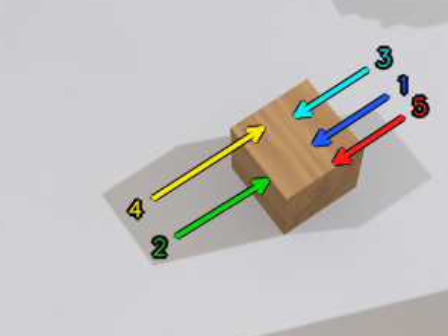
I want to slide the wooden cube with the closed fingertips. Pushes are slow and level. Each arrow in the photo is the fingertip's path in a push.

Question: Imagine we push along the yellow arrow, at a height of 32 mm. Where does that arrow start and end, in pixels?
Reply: From (153, 198) to (261, 128)

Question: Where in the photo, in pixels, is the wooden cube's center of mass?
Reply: (295, 158)

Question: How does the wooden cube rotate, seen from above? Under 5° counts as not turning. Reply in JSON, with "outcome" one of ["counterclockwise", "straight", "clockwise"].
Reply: {"outcome": "clockwise"}
